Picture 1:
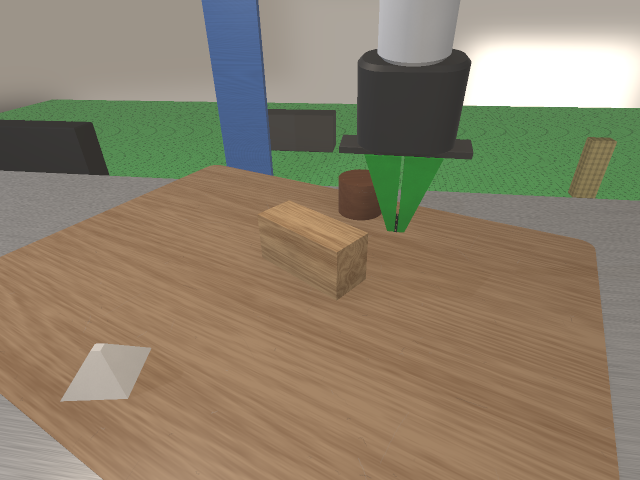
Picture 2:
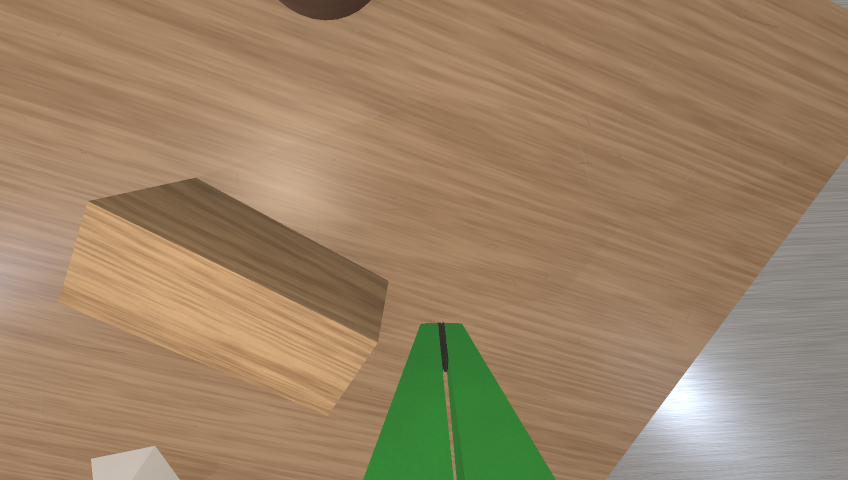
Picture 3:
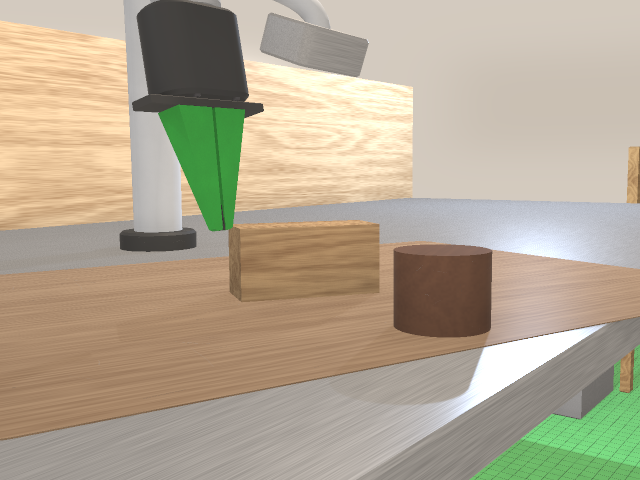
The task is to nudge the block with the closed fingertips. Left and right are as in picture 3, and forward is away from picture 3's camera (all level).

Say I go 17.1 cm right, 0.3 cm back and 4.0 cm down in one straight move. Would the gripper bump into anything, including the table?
No
